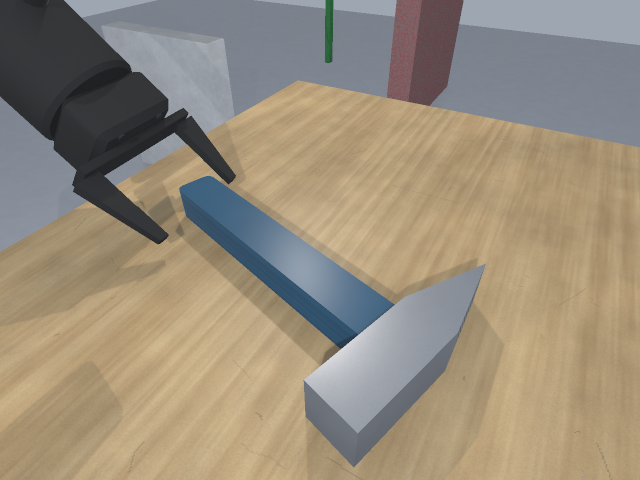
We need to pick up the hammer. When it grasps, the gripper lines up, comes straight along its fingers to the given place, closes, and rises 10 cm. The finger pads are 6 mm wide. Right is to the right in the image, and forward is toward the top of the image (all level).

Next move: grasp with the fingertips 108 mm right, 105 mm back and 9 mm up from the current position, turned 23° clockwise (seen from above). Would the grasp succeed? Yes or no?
Yes
